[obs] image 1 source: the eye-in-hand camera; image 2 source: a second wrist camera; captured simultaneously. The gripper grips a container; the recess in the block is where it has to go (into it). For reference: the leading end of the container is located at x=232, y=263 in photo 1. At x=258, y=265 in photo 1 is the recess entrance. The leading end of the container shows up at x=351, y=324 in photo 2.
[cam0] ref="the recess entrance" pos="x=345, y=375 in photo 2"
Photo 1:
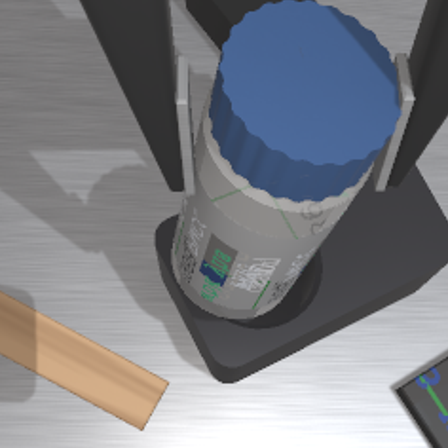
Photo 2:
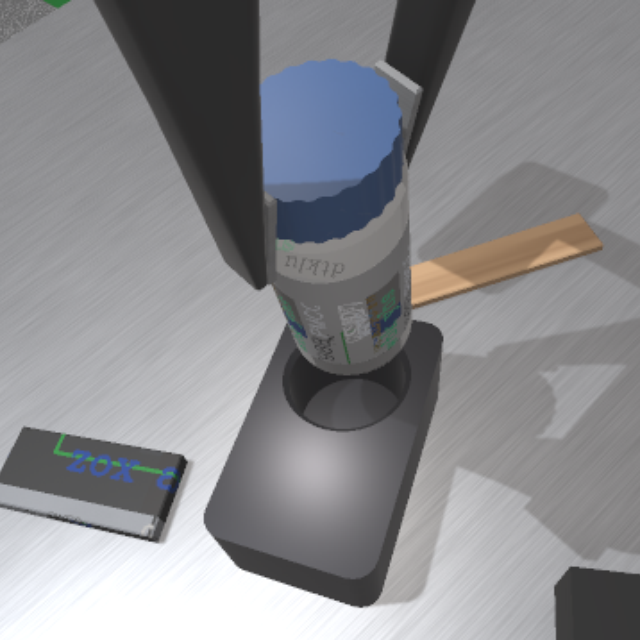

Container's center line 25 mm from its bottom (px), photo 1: x=251, y=220
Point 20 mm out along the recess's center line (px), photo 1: x=264, y=240
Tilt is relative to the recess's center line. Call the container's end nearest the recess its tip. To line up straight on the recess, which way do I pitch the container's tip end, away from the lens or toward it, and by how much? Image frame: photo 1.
Away from the lens, 7°
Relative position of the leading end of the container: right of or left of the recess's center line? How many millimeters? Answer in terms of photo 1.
7.5 mm left
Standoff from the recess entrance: 13.3 mm
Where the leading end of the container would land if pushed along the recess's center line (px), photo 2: x=355, y=350
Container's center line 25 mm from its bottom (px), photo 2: x=341, y=277
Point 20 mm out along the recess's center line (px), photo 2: x=339, y=335
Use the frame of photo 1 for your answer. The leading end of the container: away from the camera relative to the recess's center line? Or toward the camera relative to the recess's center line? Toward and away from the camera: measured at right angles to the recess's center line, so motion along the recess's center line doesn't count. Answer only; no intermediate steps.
Toward
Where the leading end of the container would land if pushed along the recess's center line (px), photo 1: x=230, y=278
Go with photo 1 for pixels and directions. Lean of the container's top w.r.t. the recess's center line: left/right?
Right
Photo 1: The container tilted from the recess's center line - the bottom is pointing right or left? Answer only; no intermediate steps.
Left
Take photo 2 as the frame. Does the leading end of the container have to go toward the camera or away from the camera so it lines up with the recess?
Toward
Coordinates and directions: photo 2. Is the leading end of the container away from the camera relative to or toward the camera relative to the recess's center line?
Away
